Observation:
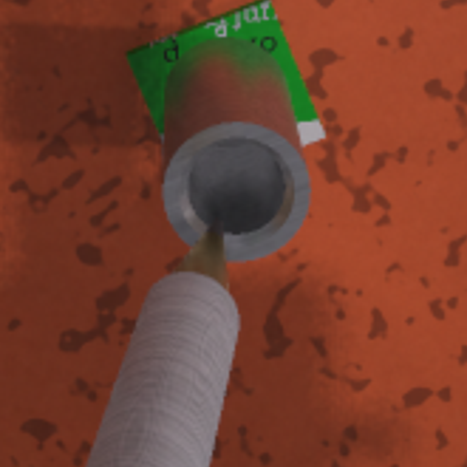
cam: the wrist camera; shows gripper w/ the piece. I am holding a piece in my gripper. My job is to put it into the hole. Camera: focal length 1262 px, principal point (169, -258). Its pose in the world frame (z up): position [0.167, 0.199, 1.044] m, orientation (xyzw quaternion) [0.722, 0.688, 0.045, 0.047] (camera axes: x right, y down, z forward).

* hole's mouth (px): (236, 192)
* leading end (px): (217, 223)
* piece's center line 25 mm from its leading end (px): (194, 303)
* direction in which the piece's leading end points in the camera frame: [0.18, -0.13, 0.97]
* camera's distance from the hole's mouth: 24.7 cm
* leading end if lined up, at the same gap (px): (239, 215)
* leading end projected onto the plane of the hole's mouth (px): (215, 199)

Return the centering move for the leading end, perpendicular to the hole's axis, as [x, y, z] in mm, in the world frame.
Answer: [-1.2, 3.9, 0.0]

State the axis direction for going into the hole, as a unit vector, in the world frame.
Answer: [0.00, 0.00, -1.00]

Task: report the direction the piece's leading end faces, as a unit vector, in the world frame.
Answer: [0.00, 0.18, -0.98]

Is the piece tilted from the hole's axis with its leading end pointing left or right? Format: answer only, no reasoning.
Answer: right

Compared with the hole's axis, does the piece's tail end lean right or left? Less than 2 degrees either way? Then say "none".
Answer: left
